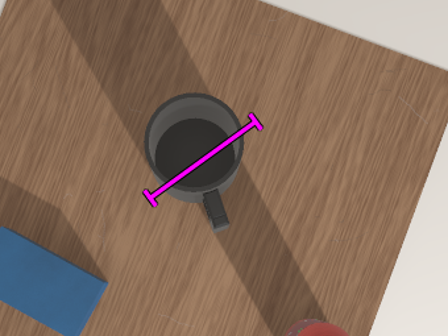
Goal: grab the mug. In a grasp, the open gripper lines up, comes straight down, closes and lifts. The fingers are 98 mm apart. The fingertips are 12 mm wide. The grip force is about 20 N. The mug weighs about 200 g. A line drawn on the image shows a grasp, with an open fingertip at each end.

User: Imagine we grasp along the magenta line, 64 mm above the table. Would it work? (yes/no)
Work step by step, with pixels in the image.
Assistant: Open fingertips: (150, 198) and (255, 121)
Way in: clear.
The fingers overlap it by 25 mm from their tips.
Width at the pads: 70 mm
Once gripped, the pads press on it about 10° from head-on.
Weight: about 200 g
Center of mass: (197, 159), 6 mm horizontally from the middle of where it's gripped
The pads can hold that.
Answer: yes
